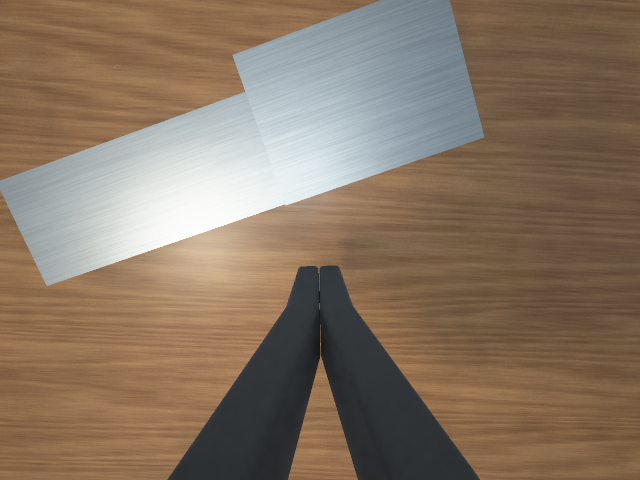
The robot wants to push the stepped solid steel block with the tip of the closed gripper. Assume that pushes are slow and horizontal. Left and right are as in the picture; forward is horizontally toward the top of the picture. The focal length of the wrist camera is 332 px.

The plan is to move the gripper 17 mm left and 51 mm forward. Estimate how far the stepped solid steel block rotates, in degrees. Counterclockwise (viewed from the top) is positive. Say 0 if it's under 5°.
0

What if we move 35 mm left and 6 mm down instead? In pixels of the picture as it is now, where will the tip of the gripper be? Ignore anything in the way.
[219, 285]

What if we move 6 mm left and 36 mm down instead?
[306, 265]

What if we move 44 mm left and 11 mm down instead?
[197, 281]

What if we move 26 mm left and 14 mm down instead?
[248, 279]

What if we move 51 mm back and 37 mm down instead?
[319, 372]

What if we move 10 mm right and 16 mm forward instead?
[348, 241]
